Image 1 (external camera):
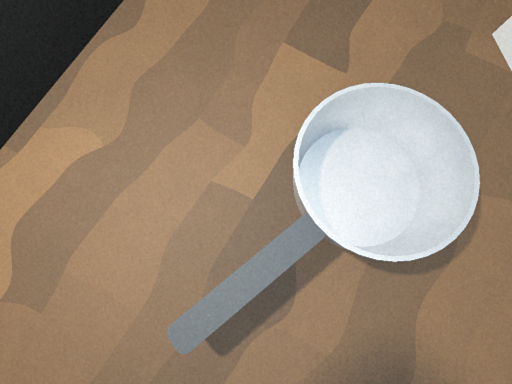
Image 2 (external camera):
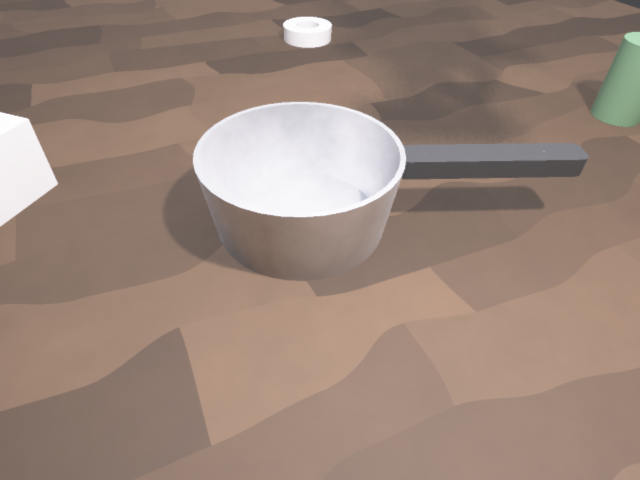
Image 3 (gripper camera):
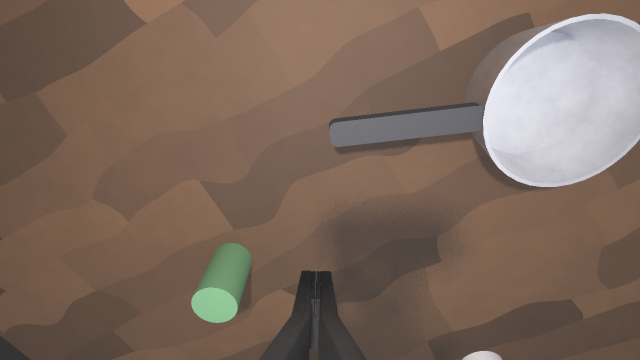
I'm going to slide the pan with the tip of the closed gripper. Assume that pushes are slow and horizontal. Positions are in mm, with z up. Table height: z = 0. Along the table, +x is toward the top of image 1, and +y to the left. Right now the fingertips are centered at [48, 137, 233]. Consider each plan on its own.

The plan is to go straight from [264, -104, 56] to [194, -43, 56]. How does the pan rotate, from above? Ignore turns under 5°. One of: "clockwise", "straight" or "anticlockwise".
clockwise

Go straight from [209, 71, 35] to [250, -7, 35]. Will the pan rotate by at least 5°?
Yes

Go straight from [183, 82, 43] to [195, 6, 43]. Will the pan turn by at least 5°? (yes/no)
yes
